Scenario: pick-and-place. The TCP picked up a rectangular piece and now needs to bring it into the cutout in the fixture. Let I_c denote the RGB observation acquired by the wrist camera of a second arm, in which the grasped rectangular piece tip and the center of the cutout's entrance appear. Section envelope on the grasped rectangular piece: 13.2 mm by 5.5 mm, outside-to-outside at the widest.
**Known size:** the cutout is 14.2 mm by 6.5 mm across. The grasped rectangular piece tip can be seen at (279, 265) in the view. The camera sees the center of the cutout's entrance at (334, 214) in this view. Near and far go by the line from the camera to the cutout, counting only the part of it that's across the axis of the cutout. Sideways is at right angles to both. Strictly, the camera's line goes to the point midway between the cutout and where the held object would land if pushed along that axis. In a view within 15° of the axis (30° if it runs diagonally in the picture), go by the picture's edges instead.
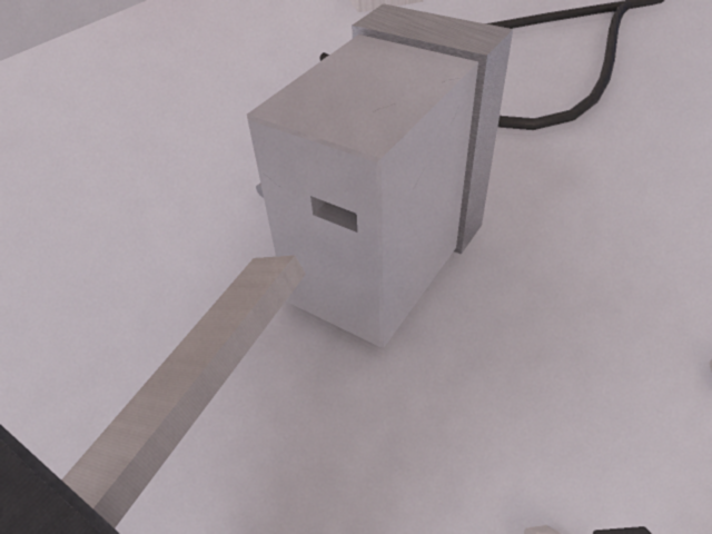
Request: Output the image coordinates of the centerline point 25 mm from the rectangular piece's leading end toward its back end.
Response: (215, 344)

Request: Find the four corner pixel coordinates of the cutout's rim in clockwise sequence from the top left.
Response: (310, 195), (356, 213), (357, 232), (312, 215)

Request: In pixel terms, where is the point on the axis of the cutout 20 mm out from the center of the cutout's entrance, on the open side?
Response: (286, 262)

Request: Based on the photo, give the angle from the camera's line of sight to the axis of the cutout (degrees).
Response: 53

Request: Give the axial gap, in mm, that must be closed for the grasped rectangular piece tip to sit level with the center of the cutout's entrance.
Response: 22.2 mm

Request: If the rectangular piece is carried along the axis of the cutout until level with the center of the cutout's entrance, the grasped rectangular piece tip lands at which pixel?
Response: (333, 210)

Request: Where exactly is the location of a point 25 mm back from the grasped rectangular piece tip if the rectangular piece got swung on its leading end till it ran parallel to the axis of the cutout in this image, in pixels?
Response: (205, 340)

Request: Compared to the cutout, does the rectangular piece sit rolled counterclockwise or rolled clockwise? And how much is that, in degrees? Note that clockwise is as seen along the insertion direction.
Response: 25° counterclockwise

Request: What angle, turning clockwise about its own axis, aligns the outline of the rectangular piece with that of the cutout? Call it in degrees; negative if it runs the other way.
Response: 25

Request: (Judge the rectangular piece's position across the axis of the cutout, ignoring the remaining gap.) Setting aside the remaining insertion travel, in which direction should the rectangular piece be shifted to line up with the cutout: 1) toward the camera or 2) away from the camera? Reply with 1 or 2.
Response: 2

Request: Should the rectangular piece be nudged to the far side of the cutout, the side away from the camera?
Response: Yes

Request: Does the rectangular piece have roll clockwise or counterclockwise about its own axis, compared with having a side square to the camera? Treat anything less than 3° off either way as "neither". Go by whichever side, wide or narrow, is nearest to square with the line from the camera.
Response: clockwise

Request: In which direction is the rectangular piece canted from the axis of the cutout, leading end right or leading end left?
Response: left

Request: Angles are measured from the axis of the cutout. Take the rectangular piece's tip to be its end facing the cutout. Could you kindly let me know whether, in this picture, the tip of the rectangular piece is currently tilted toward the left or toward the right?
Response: The tip is tilted toward the left.

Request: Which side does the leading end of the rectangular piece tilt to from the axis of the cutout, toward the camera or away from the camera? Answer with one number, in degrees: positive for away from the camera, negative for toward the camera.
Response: 5

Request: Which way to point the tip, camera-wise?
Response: Toward the camera.
